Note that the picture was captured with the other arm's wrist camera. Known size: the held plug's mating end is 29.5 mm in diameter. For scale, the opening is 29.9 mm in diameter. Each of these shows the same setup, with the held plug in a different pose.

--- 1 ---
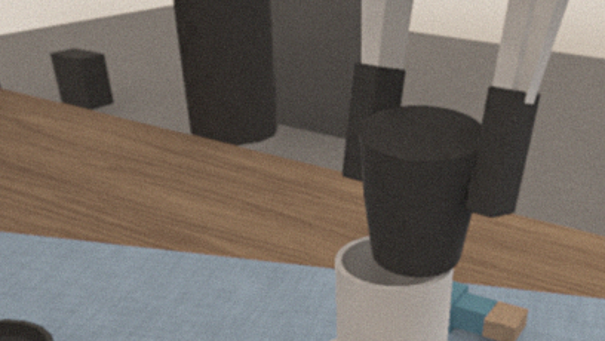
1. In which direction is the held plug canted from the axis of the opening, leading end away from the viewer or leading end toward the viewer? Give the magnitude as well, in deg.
7° away
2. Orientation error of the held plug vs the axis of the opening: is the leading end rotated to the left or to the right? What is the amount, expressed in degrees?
0°
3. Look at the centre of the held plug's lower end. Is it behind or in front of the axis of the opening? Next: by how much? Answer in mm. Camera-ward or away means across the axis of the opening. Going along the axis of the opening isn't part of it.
0 mm
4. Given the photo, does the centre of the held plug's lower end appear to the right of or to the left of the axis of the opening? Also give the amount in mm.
6 mm right

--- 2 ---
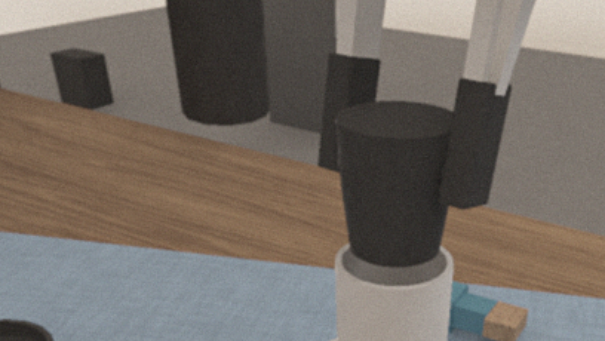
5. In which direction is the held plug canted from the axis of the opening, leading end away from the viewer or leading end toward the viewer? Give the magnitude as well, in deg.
0°
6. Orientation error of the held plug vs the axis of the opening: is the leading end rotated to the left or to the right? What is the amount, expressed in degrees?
0°
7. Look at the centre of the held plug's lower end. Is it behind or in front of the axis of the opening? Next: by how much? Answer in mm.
0 mm
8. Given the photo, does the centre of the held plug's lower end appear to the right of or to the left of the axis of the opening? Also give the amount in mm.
0 mm

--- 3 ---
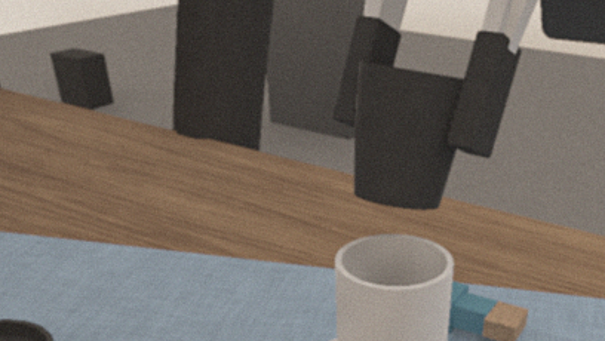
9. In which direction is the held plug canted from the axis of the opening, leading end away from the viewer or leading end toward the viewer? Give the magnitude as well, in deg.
13° toward
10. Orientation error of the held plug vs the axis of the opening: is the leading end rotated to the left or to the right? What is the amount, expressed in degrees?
7° left
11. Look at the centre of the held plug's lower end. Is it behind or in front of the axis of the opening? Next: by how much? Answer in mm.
16 mm behind
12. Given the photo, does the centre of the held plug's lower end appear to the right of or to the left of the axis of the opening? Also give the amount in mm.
0 mm

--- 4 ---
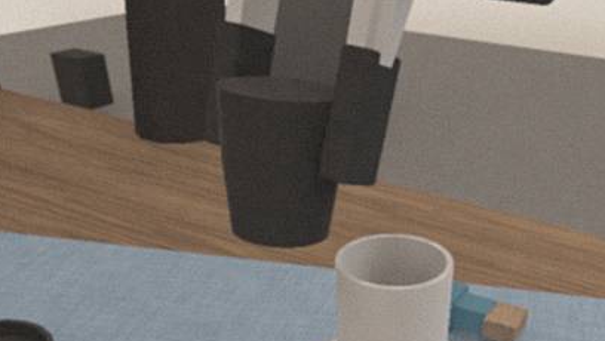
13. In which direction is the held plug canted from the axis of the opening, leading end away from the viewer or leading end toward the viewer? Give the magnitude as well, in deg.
5° toward
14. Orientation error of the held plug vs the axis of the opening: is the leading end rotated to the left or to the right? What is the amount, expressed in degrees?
5° left
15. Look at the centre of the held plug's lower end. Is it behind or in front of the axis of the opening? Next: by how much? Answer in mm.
6 mm in front
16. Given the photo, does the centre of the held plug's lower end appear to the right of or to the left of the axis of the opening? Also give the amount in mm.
31 mm left

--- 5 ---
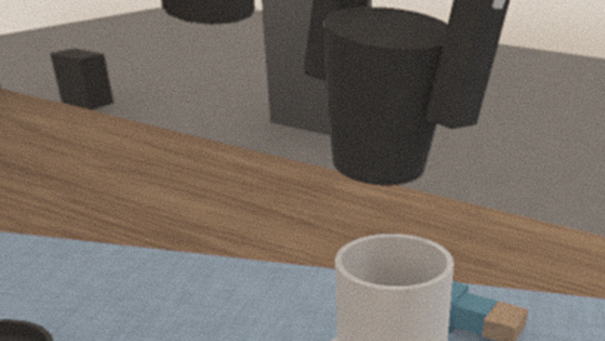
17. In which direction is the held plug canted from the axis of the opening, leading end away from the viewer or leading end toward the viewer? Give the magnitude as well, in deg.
6° away
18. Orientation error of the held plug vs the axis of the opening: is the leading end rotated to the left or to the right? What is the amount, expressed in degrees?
4° left
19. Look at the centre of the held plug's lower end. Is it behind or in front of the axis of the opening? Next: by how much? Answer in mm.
8 mm behind
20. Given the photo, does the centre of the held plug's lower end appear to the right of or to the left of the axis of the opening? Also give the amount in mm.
5 mm left

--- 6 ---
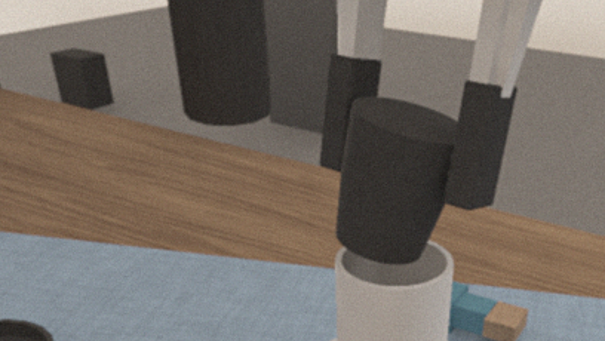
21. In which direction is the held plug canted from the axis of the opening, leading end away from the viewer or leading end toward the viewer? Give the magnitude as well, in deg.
0°
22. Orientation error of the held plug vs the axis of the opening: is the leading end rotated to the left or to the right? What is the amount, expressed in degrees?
13° left
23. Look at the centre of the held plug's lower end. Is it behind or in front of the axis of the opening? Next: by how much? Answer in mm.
3 mm behind
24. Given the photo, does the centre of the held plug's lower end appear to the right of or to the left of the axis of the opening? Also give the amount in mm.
4 mm left

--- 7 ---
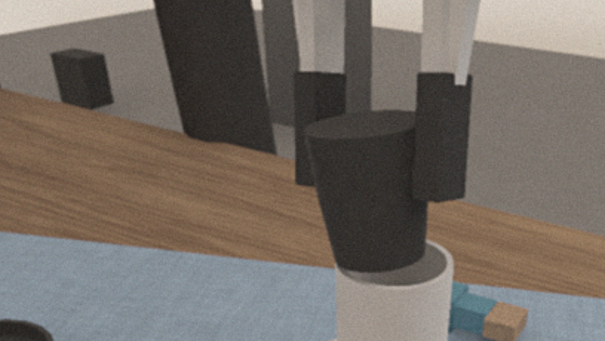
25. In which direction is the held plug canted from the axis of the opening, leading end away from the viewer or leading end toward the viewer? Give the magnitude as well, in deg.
5° toward
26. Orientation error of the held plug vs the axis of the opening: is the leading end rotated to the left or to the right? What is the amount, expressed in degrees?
7° right
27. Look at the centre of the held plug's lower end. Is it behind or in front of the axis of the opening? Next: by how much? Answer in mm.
3 mm in front
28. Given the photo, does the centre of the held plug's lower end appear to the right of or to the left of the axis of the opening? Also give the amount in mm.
4 mm left
